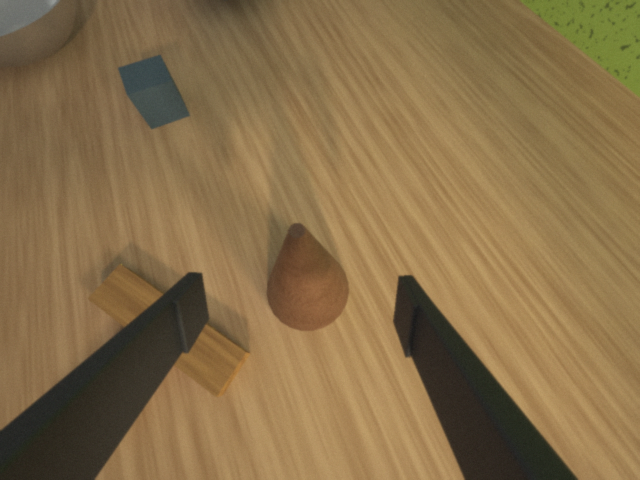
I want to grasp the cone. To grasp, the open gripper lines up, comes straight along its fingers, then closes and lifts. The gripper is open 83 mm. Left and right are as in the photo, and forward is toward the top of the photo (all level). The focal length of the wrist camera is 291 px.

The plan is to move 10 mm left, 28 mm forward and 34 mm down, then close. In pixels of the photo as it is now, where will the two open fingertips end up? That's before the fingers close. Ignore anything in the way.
(217, 262) and (359, 264)

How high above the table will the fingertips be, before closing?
50 mm

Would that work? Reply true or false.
true

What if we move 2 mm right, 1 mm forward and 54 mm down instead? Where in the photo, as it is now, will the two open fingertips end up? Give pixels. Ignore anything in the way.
(242, 314) and (378, 316)

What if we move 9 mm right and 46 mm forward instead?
(238, 204) and (403, 206)
